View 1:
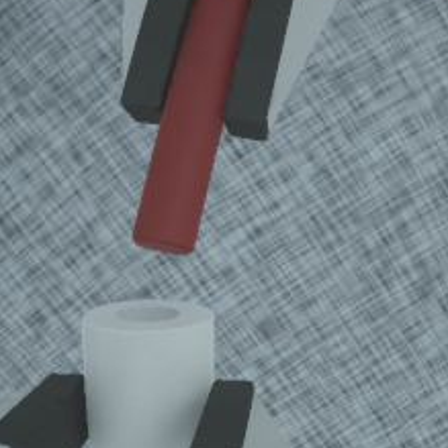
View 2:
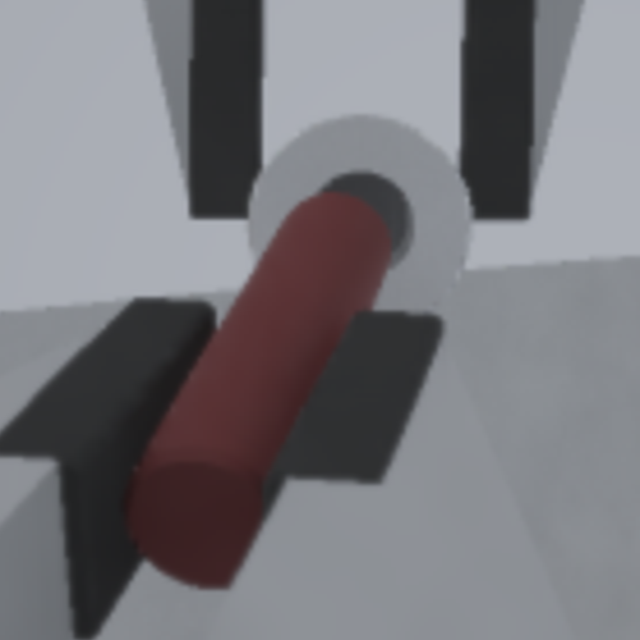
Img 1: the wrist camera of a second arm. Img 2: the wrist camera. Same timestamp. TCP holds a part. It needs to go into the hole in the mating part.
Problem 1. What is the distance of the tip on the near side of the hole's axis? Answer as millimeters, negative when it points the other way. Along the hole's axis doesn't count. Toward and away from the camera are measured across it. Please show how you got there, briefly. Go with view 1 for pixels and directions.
Tip at (161, 248), hole at (147, 313)
Gap along the axis ≈ 12.3 mm
Pushed straight in, it lands at (161, 312)
Its miss has a component of 1.3 px to the far side
Scale that way ≈ 1.24 px/mm
Offset = 1.3 / 1.24 = 1.0 mm
=> -1.0
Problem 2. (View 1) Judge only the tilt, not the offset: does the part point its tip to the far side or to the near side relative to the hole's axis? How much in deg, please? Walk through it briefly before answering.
If it were straight, the part would be seen about 82° from end-on
It's seen about 98° from end-on
Its back end leans 98 - 82 = 16° to the far side, so its tip points to the near side
=> near side, 16°
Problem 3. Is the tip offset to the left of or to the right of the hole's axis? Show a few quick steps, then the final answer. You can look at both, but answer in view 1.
Tip at (161, 248), hole at (147, 313)
Gap along the axis ≈ 12.3 mm
Pushed straight in, it lands at (161, 312)
Its miss has a component of 14.0 px right
Scale that way ≈ 5.25 px/mm
Offset = 14.0 / 5.25 = 2.7 mm
=> right
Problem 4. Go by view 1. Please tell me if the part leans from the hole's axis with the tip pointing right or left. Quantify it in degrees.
left, 12°
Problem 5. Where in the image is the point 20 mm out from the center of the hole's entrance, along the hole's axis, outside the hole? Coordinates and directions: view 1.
(147, 208)
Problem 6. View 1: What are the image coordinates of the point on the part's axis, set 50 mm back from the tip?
(221, 16)
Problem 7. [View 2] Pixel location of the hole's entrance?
(359, 225)
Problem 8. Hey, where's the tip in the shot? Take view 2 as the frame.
(335, 244)
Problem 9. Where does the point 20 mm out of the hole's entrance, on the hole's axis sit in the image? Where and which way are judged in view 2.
(359, 232)
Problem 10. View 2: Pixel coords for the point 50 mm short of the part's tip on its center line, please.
(220, 483)
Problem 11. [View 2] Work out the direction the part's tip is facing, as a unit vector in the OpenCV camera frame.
[0.03, -0.44, 0.90]
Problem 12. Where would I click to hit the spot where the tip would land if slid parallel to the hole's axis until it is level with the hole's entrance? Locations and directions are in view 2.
(337, 239)
